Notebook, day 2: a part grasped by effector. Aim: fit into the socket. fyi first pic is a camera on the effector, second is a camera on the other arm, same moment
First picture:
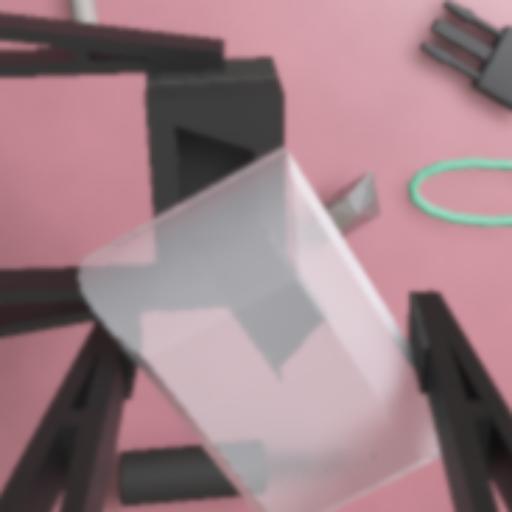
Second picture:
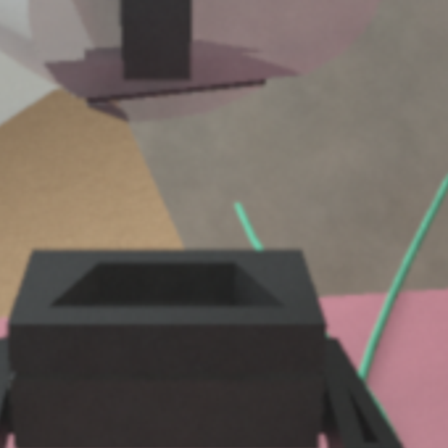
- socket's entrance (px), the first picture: (219, 207)
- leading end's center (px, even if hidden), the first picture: (263, 271)
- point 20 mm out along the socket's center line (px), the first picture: (225, 257)
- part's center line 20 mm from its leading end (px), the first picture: (276, 340)
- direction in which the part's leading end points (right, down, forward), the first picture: [-0.12, -0.39, 0.91]
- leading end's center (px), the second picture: (160, 114)
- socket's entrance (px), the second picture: (166, 283)
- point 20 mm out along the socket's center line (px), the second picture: (166, 169)
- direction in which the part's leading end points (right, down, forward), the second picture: [-0.02, 0.95, 0.30]
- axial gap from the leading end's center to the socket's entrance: 27 mm
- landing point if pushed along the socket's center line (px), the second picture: (161, 266)
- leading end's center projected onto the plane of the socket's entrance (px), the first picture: (250, 200)
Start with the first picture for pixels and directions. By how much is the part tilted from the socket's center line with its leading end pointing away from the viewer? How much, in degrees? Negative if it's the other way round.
-1
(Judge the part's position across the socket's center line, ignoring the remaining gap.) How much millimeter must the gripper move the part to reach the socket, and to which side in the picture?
6 mm to the left
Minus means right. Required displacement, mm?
6 mm
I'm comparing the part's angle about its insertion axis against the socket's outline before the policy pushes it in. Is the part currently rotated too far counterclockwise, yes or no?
Yes.
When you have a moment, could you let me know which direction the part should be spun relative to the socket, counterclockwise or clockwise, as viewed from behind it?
Clockwise
